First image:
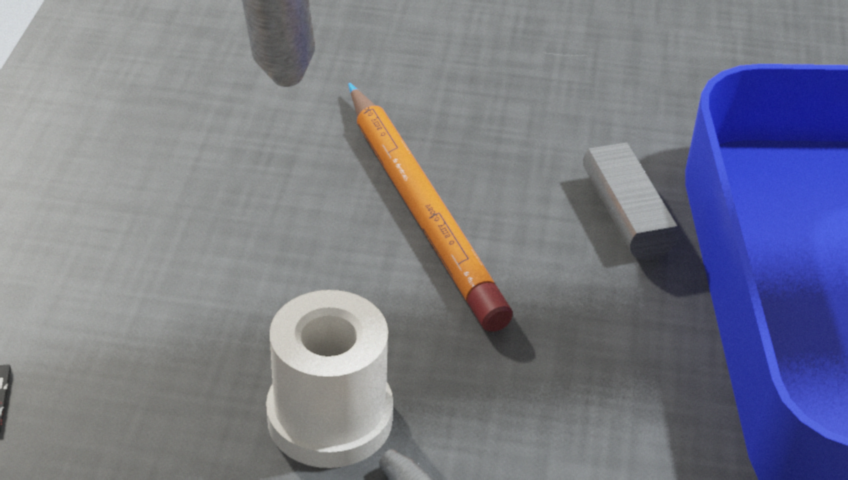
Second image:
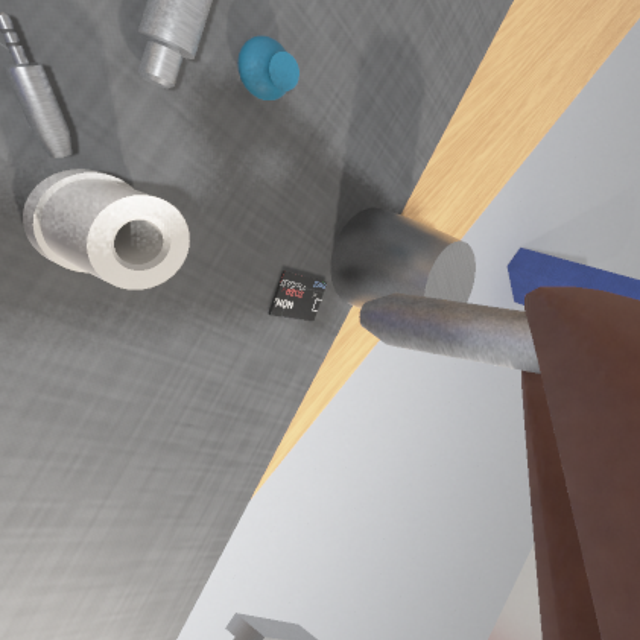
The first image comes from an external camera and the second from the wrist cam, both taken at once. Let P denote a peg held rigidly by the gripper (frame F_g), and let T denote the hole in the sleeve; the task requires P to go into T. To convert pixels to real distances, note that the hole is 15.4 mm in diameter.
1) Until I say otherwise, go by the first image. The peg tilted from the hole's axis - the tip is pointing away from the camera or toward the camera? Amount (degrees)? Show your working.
If it were straight, the peg would be seen about 53° from end-on
It's seen about 44° from end-on
Its tail end leans 53 - 44 = 9° toward the camera, so its tip points away from the camera
=> Away, 9°
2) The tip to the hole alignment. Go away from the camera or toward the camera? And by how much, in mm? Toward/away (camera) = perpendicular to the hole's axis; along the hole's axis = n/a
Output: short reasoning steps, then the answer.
The first image: tip at (287, 75), hole at (328, 331)
The second image: tip at (367, 314), hole at (142, 243)
Let g be the gap along the axis, d the offset away from the first image's camera, and s the offset to the right in the first image
s ≈ -8.6 mm
In the first image it looks 58.4 mm out along the axis: 0.69 g + 0.73 d + 0.01 s = 58.4
In the second image it looks -5.7 mm across the axis (down is positive): 0.99 d + 0.15 s = -5.7
Solving: g = 89.5 mm, d = -4.5 mm
=> Away, 4.5 mm
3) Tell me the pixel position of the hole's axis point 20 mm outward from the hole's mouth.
(328, 279)
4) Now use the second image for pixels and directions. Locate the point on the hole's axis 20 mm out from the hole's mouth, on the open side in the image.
(178, 258)
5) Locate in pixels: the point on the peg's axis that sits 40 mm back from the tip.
(504, 337)
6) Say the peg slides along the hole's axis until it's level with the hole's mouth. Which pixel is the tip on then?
(171, 237)
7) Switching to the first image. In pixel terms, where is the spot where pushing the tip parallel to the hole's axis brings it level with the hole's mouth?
(297, 344)
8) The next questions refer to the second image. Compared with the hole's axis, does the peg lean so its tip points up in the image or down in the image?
Down
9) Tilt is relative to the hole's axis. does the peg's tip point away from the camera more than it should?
no
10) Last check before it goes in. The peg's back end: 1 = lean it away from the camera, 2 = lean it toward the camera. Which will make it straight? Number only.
2
